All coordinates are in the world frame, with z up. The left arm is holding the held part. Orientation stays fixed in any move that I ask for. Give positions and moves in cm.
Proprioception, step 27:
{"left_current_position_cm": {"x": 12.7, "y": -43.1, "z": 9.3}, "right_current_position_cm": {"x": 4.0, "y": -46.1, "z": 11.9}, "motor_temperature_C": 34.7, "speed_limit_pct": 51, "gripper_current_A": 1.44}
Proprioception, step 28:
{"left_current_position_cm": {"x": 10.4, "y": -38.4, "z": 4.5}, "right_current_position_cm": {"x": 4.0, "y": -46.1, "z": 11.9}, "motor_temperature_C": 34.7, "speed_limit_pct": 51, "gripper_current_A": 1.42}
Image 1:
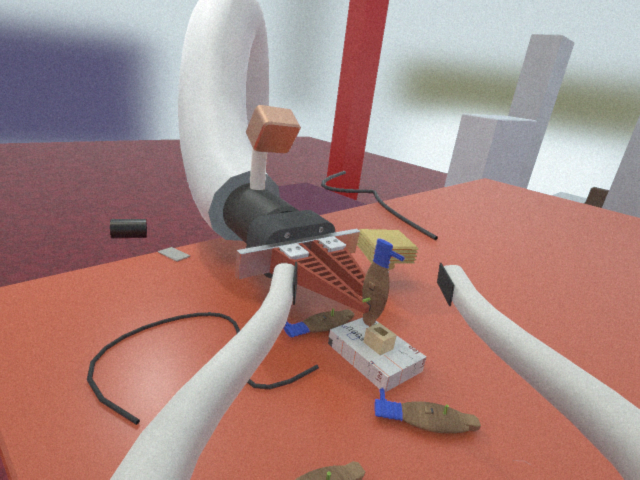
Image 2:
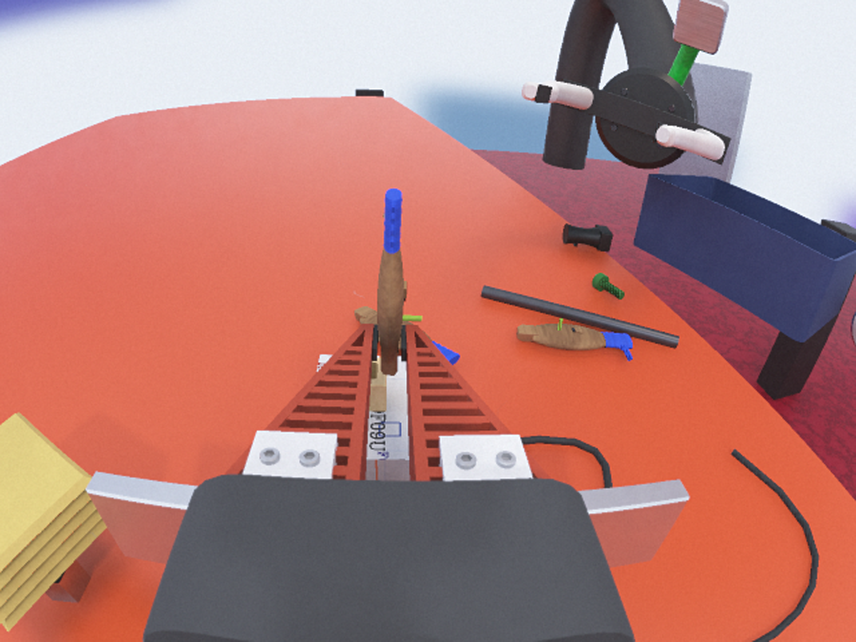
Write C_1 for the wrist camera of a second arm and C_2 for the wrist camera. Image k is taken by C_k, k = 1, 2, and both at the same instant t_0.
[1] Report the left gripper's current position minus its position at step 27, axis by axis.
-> {"x": -2.3, "y": 4.7, "z": -4.8}
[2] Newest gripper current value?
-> 1.42 A
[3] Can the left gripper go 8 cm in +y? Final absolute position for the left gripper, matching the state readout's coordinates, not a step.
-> {"x": 10.4, "y": -30.4, "z": 4.5}
